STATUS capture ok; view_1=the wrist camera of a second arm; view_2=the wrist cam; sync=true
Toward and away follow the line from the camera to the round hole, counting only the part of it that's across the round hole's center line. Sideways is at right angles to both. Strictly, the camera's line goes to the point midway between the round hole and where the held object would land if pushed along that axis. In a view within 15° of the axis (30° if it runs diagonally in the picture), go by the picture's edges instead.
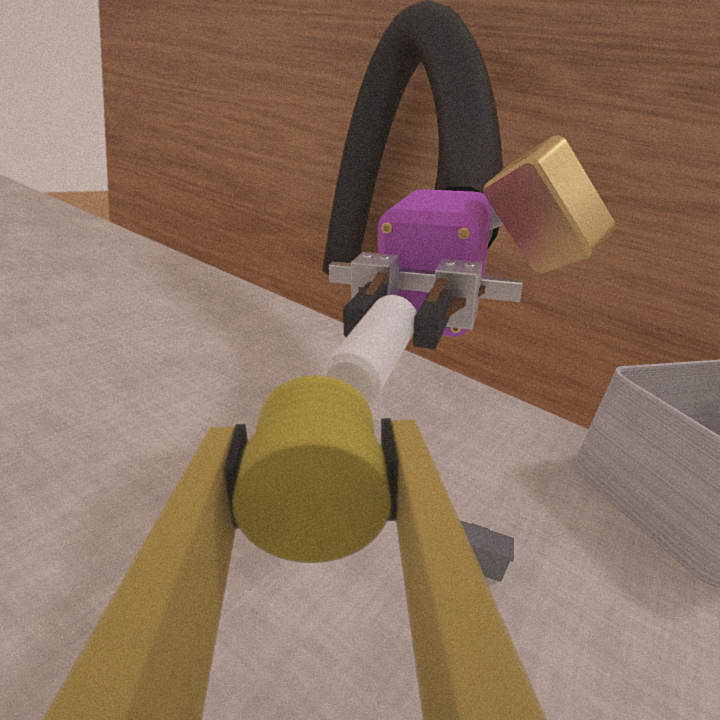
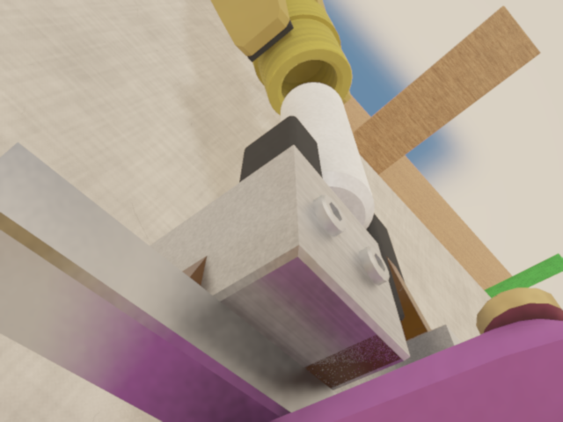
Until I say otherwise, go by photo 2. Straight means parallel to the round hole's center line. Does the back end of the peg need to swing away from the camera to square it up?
Yes
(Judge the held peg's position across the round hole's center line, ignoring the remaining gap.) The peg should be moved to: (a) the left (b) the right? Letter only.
b
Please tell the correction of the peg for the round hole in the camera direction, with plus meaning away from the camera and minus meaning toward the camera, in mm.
+9 mm
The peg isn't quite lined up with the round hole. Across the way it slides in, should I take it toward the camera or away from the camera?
away
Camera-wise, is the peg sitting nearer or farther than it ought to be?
nearer
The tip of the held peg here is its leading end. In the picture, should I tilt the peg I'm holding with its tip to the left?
Yes
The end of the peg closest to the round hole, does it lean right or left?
It leans right.
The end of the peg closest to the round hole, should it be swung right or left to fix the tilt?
It should be swung left.
